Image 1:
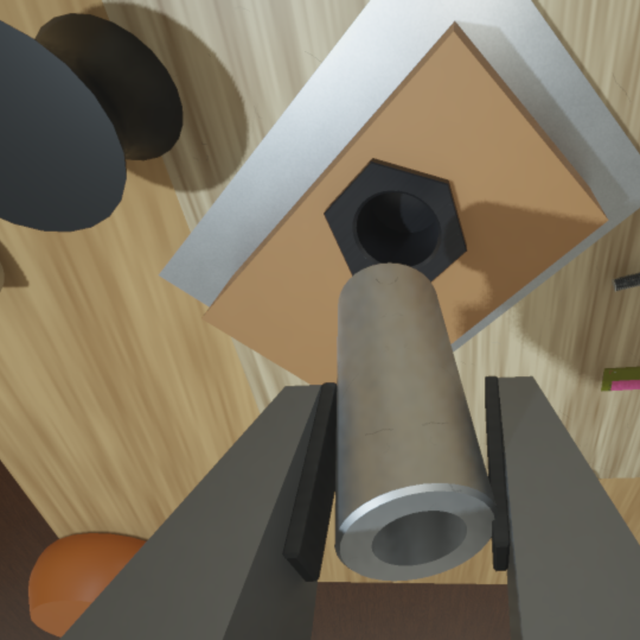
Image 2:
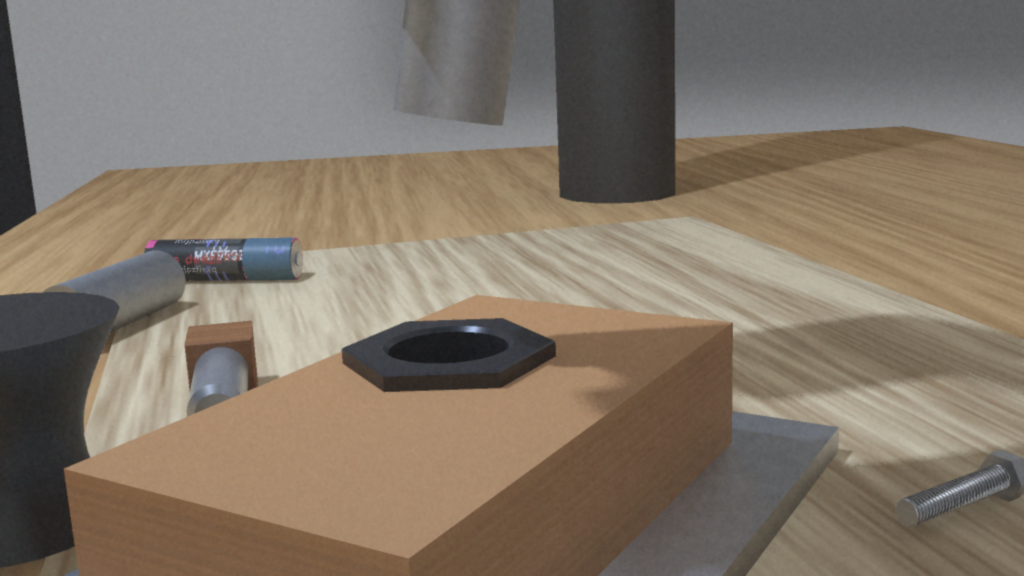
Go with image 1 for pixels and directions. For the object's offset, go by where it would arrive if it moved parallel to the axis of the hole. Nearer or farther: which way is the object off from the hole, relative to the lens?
Nearer
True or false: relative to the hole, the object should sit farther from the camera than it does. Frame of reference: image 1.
True
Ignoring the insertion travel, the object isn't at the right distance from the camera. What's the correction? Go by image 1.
Move it farther from the camera.
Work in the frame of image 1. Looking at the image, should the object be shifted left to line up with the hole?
Yes
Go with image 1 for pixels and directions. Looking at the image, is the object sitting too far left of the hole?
No
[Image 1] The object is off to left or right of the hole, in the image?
Right
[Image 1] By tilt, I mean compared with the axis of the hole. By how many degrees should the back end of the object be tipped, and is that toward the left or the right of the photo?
10.2°, toward the left.
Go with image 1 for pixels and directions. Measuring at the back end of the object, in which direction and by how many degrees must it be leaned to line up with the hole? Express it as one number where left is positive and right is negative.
+10.2°
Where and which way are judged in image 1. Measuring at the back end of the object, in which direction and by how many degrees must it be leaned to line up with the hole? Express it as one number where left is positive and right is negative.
+10.2°
